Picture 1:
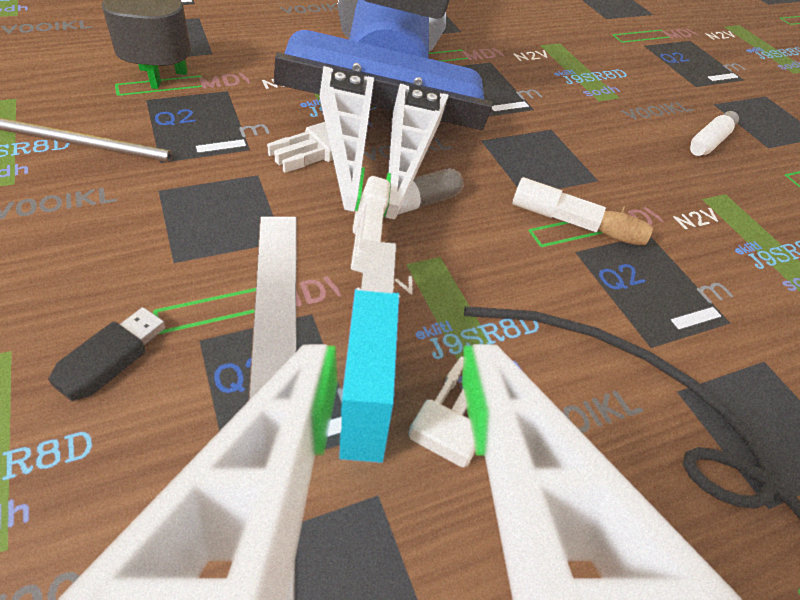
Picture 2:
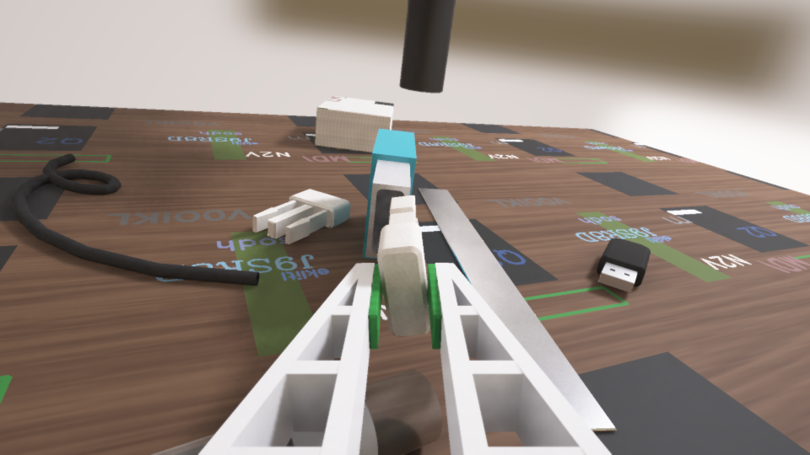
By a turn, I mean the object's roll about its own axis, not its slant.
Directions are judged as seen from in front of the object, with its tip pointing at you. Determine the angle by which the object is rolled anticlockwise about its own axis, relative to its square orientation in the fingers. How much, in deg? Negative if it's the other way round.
-7
